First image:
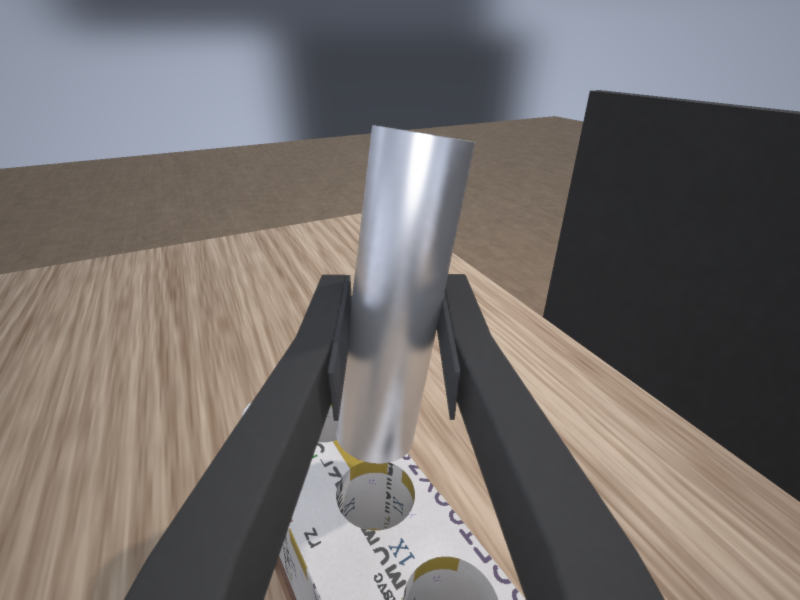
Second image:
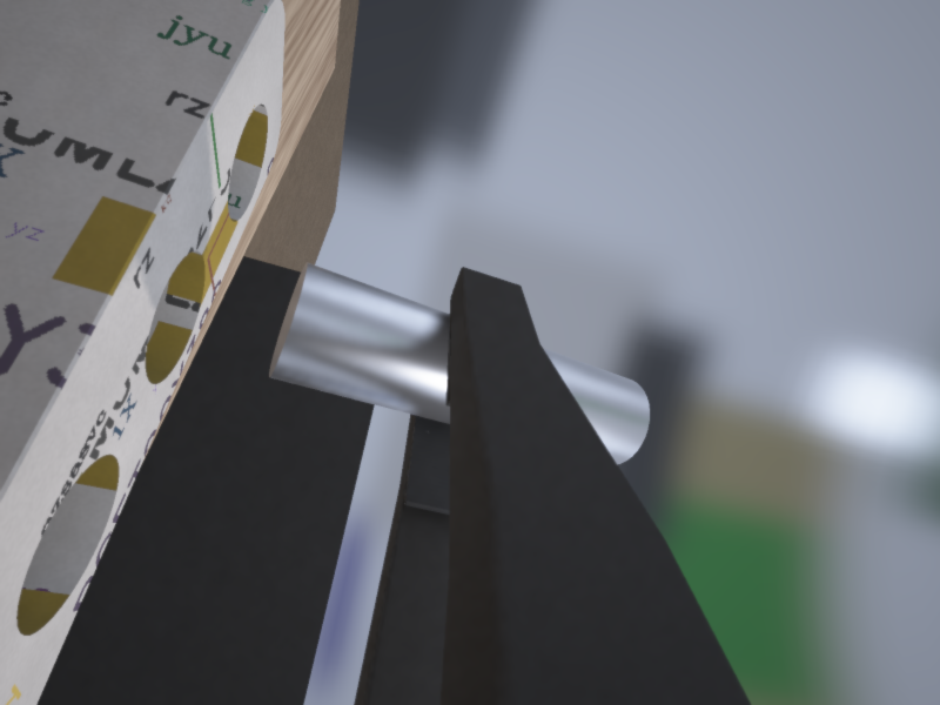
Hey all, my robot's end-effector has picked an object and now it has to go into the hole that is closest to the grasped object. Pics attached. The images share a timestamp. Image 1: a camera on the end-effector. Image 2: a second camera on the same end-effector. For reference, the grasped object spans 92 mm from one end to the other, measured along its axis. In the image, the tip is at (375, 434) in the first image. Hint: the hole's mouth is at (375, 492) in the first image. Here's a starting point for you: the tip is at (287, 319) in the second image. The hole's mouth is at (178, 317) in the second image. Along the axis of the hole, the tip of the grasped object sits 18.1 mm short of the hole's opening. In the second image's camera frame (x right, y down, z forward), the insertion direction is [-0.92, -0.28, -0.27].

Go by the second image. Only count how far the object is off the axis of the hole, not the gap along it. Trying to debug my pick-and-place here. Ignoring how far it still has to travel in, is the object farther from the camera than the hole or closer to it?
Farther

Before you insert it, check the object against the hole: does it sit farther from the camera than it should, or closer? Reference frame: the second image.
Farther

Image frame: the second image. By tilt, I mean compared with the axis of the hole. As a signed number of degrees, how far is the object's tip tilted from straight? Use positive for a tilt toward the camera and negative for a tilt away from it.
+9°

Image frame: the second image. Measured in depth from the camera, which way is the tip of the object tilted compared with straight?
Toward the camera

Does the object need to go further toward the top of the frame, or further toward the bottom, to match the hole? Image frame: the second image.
Further toward the bottom

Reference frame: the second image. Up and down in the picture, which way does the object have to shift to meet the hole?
Down

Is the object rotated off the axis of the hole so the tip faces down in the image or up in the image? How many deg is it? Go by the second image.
1° up
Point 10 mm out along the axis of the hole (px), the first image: (376, 472)
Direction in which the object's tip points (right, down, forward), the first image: [-0.15, 0.91, 0.38]
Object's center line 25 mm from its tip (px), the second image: (397, 353)
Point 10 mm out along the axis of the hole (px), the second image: (234, 333)
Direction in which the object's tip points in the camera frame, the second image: [-0.87, -0.29, -0.41]
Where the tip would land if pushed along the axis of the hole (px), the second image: (195, 292)
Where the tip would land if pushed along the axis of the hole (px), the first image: (373, 471)
